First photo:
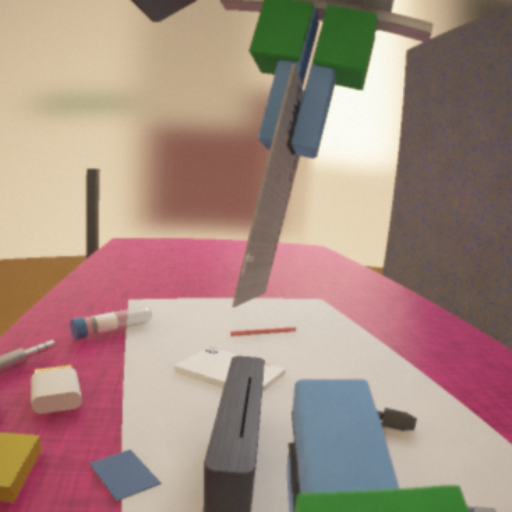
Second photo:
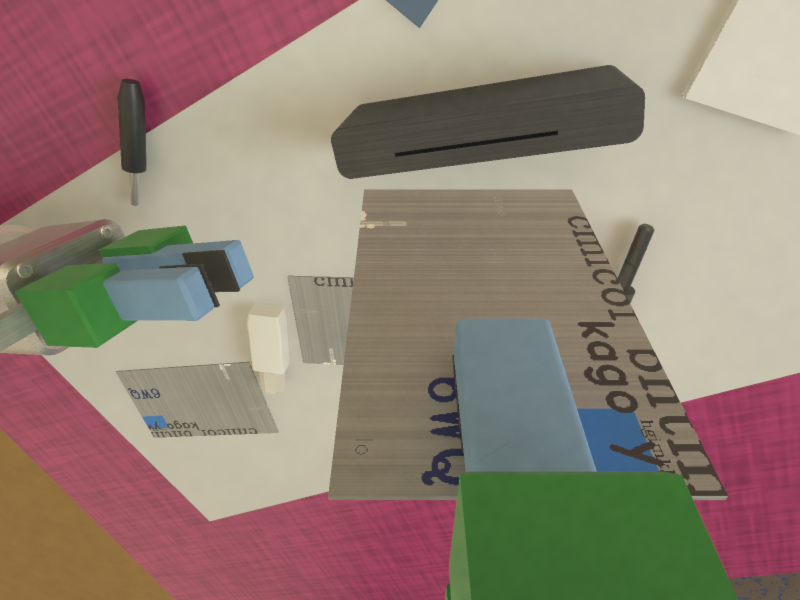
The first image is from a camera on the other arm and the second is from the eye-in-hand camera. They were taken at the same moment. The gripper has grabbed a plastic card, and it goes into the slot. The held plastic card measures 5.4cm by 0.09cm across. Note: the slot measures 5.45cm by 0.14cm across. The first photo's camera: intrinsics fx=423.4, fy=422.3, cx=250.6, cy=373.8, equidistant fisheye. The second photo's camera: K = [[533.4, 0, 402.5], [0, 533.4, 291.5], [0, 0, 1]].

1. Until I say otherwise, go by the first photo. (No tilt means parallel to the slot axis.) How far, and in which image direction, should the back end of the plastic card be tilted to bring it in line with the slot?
9° to the left
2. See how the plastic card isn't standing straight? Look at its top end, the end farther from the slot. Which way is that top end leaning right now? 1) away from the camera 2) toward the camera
1
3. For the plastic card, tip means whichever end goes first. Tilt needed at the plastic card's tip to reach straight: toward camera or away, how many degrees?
Away, 6°
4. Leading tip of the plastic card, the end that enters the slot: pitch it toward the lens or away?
Away
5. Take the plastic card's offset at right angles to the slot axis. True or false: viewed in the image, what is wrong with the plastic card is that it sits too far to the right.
False
